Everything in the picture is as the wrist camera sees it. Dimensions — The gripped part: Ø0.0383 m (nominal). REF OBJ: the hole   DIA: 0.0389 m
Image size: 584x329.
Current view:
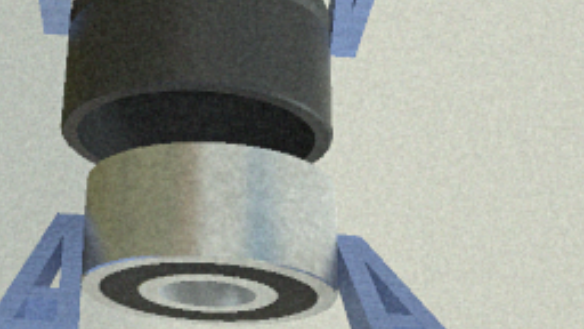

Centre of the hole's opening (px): (194, 139)
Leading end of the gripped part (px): (209, 188)
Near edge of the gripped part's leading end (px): (211, 142)
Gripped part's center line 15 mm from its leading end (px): (207, 284)
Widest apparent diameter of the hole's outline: 238 px
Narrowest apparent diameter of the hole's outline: 90 px
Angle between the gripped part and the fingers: 43.5°
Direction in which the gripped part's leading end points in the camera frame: [0.08, -0.88, 0.46]
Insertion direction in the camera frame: [0.08, -0.88, 0.46]
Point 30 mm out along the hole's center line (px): (189, 322)
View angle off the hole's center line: 67.8°
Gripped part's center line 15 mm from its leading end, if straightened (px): (207, 284)
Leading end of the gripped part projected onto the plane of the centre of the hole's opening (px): (210, 126)
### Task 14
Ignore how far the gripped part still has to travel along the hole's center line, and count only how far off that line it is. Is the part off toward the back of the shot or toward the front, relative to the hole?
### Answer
Toward the front
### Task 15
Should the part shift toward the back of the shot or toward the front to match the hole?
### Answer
Toward the back
